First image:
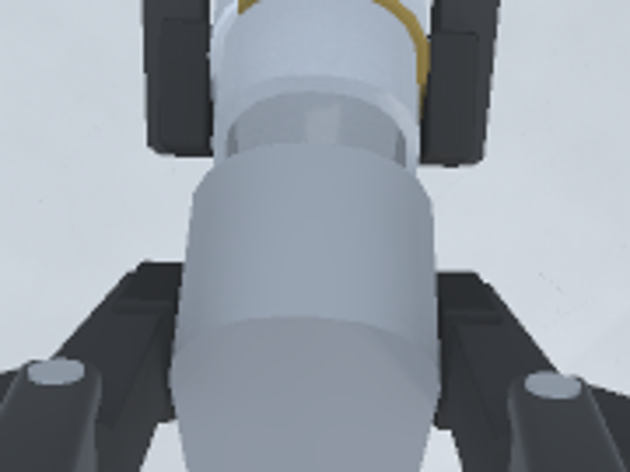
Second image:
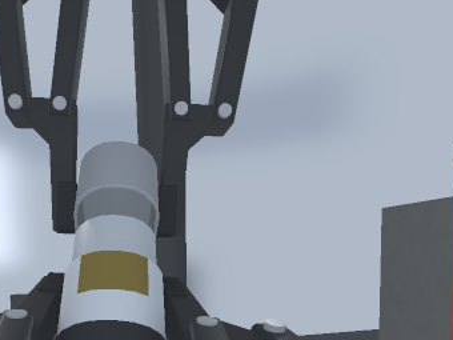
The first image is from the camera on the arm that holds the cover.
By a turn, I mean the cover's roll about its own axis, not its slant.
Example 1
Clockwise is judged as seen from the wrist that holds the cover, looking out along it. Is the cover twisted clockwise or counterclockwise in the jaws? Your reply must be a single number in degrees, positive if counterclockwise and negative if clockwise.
0.0

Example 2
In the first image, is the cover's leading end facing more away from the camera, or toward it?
away
